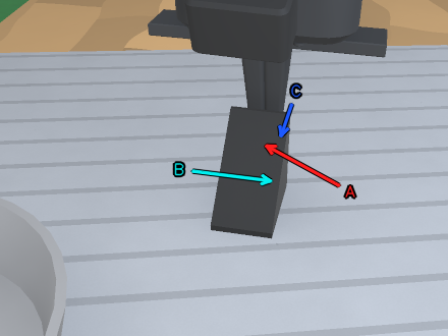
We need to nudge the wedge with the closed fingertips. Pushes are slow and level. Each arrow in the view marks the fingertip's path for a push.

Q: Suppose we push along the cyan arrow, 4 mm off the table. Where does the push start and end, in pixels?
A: From (193, 171) to (270, 180)

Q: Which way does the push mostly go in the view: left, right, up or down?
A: right

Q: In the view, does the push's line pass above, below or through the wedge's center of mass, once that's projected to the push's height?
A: Above it

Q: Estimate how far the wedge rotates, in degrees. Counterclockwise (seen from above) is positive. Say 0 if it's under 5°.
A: -48
